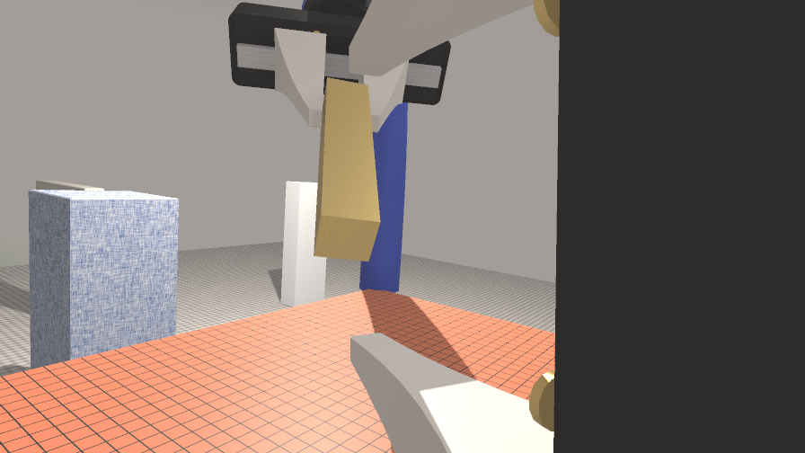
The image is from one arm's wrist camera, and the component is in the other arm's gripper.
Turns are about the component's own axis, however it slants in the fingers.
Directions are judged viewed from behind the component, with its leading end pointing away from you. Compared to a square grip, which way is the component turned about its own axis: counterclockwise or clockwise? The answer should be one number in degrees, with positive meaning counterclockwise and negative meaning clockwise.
5
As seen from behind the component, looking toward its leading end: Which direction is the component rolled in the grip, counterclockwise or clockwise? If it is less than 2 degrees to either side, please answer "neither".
Counterclockwise
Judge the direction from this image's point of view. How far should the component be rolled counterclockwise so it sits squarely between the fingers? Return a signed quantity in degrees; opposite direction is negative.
5
